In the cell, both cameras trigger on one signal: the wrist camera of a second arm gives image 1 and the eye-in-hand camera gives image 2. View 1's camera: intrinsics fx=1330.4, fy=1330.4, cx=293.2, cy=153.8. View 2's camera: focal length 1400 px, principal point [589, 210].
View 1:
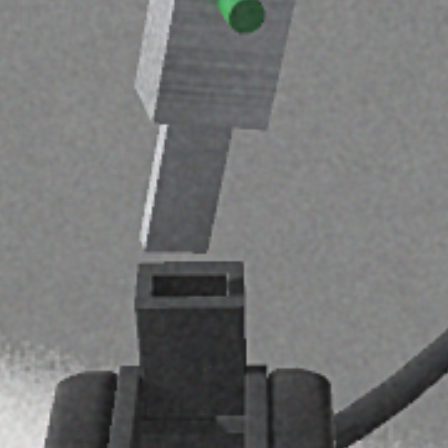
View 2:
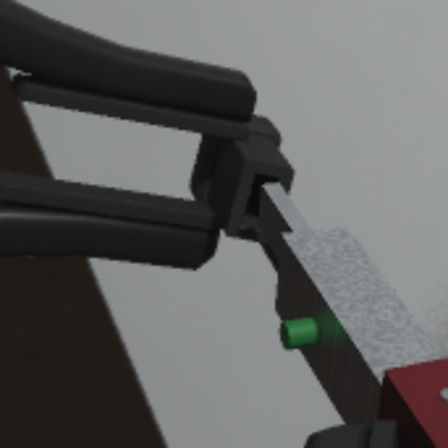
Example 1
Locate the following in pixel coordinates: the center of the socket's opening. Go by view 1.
[190, 284]
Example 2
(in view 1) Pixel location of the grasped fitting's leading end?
[173, 247]
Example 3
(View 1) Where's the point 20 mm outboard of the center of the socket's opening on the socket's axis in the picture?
[180, 123]
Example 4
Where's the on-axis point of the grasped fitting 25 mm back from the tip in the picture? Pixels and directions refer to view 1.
[219, 7]
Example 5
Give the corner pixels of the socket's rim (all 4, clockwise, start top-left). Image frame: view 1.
[154, 273], [226, 272], [226, 294], [153, 295]
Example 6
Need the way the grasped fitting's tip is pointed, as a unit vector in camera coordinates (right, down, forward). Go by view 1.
[-0.20, 0.89, 0.41]
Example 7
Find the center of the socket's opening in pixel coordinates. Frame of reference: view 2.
[260, 202]
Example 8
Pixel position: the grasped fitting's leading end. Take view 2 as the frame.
[267, 204]
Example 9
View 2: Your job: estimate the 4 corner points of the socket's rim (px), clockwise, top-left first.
[255, 174], [279, 179], [265, 230], [241, 226]
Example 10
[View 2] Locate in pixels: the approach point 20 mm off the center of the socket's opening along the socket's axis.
[291, 251]
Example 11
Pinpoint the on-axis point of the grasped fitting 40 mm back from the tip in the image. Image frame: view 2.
[394, 393]
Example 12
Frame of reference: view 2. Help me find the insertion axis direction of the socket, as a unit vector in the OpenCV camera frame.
[-0.39, -0.29, 0.87]
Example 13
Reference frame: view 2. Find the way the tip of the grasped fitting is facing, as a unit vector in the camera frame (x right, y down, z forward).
[-0.50, -0.51, 0.70]
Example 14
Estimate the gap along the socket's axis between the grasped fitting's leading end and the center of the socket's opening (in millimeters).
5.3 mm
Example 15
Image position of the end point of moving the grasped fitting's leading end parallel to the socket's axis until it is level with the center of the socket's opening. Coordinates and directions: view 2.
[260, 192]
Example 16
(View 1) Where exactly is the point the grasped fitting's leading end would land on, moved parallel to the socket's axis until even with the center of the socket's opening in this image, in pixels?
[176, 287]
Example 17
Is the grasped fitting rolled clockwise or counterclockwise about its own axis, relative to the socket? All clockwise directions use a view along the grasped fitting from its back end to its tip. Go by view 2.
counterclockwise
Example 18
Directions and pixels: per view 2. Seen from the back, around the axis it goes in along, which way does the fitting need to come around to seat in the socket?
Clockwise
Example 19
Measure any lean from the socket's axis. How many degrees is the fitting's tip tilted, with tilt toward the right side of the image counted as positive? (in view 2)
-8°
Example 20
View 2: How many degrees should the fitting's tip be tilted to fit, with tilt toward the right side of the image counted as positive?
8°
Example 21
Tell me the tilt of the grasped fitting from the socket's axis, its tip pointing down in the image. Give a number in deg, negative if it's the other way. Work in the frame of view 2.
-15
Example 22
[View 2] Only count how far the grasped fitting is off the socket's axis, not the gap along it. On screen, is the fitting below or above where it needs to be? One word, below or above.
above
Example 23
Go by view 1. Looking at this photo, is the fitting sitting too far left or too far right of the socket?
It's sitting too far left.
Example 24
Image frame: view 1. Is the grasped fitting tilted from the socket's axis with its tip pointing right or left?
left
